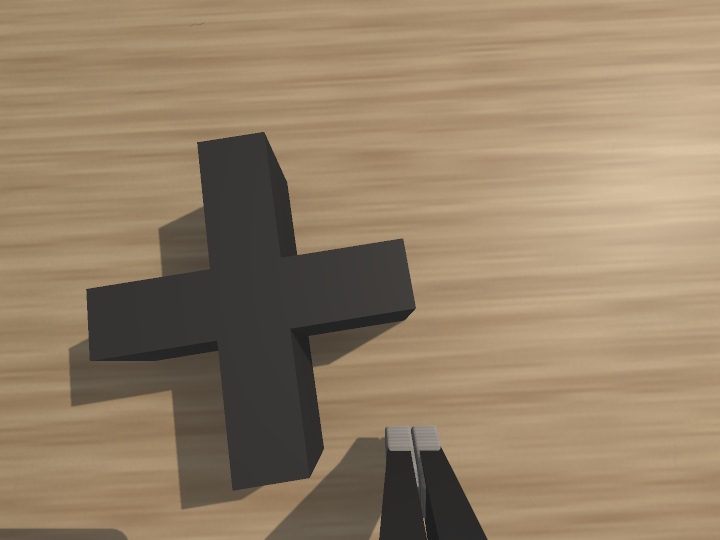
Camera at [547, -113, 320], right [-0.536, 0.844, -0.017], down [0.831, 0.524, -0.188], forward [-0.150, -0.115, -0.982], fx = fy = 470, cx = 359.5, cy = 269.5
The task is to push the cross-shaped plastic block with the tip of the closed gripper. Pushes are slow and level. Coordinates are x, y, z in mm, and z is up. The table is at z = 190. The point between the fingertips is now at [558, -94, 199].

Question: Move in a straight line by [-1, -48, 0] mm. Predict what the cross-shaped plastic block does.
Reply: It slides, and turns clockwise by about 30° (seen from above).
